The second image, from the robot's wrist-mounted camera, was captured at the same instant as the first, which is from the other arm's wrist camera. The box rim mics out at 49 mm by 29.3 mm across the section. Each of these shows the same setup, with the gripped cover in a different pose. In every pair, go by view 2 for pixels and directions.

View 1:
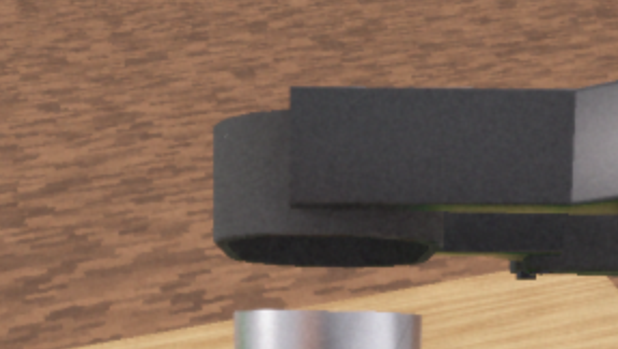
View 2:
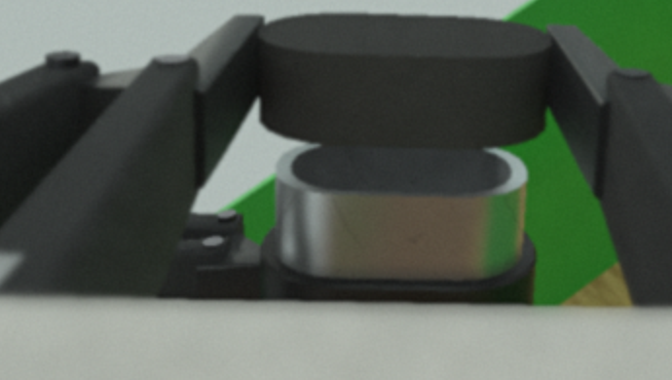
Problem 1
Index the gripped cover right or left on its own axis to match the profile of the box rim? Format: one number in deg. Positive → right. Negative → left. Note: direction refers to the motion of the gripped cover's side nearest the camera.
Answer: 0.0
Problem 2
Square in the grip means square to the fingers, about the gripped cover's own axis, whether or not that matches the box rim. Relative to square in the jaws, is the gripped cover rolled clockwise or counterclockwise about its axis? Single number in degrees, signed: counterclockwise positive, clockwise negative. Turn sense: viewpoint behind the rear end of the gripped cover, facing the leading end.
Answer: 0.0
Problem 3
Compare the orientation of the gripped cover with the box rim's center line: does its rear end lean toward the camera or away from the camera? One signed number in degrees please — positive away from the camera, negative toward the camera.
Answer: 0.0
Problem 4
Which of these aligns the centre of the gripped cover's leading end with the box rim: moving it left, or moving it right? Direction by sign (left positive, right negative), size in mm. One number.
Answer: 0.0
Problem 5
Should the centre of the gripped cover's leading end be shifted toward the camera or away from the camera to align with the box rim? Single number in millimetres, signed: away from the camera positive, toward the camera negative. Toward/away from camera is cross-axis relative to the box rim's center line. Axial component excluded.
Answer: 0.0
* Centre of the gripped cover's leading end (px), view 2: (403, 116)
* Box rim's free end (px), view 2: (402, 166)

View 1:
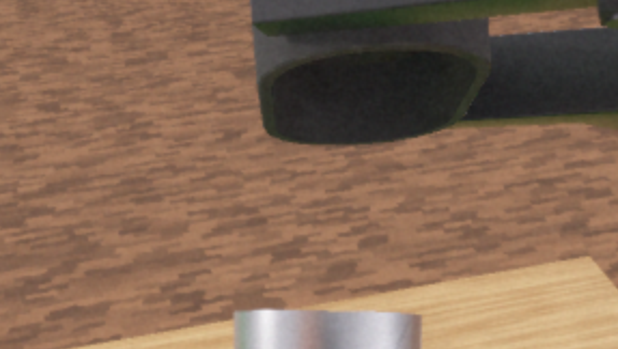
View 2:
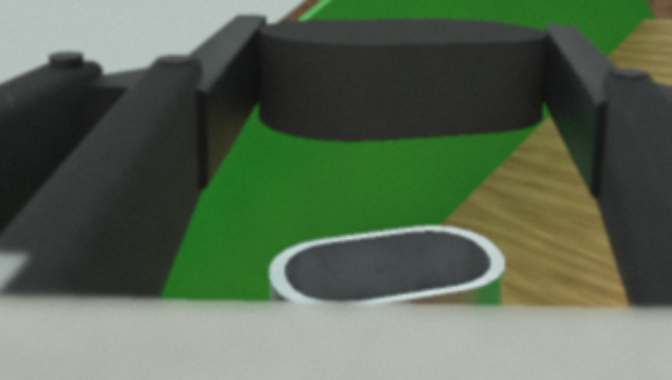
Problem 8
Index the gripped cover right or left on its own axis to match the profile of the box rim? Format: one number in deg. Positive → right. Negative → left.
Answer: -1.7
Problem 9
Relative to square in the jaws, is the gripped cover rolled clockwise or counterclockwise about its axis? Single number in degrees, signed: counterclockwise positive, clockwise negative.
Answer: 21.0
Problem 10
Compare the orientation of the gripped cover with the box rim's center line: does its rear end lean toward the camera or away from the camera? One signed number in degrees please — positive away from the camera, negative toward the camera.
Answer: 5.3
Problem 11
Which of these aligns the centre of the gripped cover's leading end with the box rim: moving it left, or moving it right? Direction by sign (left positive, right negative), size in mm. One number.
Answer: 1.9
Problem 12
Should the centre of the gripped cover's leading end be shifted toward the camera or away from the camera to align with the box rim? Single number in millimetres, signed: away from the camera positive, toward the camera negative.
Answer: 6.0
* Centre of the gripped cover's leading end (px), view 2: (403, 115)
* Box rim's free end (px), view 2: (389, 263)
